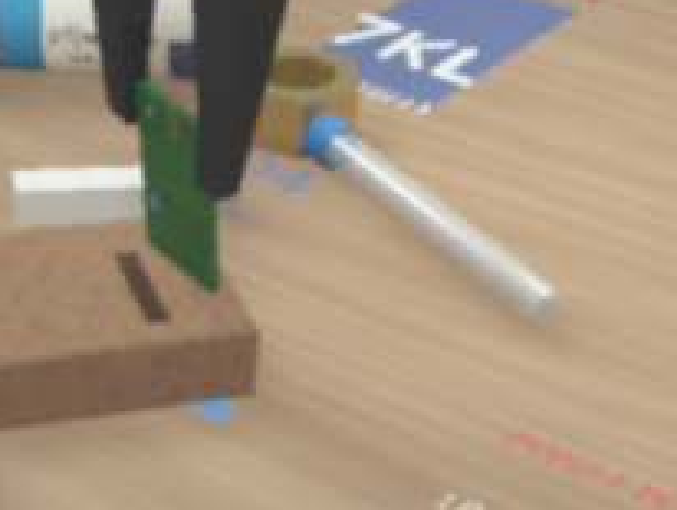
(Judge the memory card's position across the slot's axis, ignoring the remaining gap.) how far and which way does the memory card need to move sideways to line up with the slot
7 mm left

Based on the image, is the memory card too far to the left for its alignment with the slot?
No

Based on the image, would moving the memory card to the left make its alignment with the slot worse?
No

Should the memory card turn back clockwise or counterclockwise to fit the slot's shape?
clockwise

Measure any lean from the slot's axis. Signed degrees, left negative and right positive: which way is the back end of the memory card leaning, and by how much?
-5°

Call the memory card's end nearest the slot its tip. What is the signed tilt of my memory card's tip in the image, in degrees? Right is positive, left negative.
5°

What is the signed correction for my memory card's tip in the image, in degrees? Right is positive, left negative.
-5°
